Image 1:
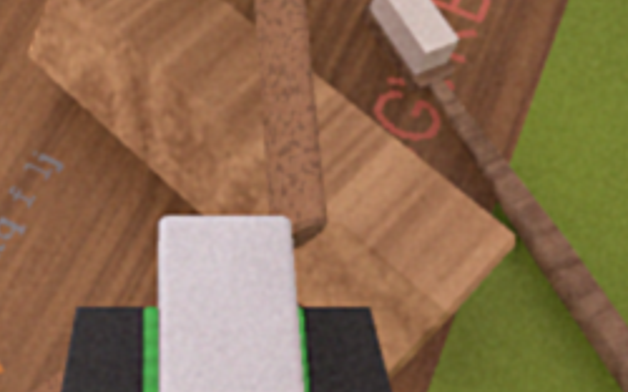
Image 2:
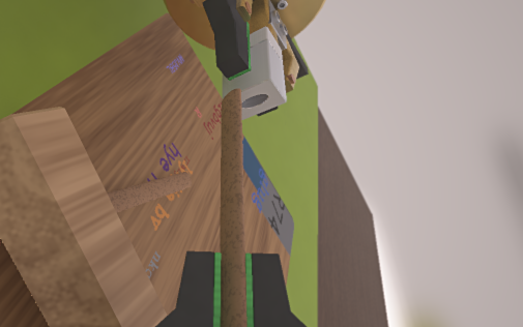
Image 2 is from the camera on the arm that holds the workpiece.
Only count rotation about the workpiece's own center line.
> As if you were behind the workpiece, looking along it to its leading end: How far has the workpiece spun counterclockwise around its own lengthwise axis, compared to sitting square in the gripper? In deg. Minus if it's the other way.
-29.7
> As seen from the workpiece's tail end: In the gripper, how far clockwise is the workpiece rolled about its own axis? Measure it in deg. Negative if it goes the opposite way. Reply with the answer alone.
+29.7
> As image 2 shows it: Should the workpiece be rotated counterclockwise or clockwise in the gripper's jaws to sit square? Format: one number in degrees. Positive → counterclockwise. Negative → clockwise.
+29.7
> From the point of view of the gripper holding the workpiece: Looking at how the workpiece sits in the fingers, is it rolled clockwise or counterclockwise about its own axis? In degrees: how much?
Clockwise, 29.7°
